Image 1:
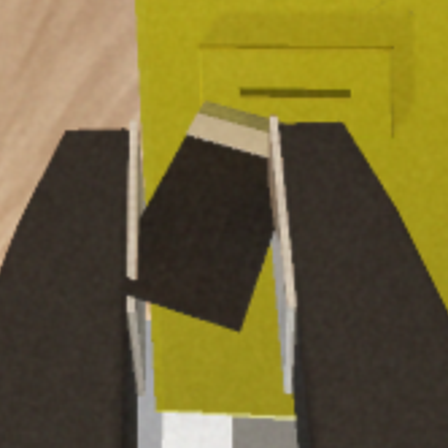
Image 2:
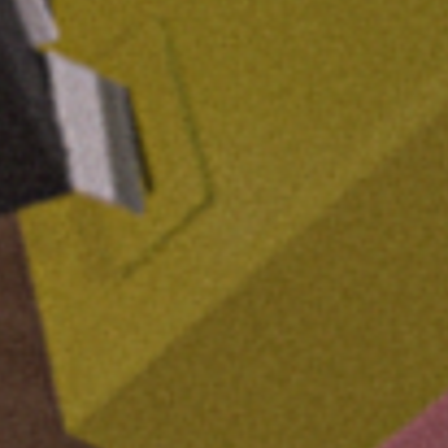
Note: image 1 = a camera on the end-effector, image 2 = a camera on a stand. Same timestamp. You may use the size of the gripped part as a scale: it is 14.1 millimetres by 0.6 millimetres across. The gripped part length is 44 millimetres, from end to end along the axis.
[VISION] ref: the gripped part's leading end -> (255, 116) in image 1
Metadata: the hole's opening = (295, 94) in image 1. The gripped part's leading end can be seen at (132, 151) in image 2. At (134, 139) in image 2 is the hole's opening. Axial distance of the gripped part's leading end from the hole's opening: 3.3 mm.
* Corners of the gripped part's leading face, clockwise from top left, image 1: (205, 100), (307, 129), (307, 133), (204, 104)
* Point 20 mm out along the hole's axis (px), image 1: (292, 164)
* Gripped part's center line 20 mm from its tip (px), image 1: (223, 189)
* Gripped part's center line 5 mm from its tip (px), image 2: (94, 134)
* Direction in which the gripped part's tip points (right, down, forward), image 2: [0.72, 0.31, 0.62]
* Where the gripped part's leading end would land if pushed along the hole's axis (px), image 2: (157, 165)
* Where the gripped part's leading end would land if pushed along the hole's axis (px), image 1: (256, 106)
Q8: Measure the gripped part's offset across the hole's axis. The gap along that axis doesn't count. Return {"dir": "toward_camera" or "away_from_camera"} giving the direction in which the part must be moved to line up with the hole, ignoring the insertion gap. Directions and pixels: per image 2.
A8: {"dir": "away_from_camera"}
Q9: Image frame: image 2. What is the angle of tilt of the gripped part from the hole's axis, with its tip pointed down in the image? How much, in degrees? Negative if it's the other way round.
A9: -3.9
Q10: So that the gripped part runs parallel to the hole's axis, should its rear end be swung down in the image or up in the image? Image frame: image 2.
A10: Up
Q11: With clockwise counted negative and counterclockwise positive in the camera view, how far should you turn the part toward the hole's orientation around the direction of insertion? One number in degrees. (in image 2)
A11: +11.7°
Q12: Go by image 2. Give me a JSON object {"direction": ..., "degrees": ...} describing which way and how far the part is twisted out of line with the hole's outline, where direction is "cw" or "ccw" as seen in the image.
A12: {"direction": "cw", "degrees": 11.7}
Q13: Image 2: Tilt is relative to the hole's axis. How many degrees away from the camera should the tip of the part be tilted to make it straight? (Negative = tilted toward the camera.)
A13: -6.8°
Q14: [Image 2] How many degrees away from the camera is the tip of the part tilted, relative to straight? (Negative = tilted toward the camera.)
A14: 6.8°
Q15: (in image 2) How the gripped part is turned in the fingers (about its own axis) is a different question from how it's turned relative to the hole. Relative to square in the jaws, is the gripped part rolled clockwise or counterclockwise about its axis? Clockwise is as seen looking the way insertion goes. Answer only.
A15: Clockwise
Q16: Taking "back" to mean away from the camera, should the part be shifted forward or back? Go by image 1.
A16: forward
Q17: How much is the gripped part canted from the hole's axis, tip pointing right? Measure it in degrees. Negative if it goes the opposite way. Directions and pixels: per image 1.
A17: 7.8
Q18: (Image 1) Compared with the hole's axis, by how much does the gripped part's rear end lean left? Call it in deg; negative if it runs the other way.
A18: 7.8
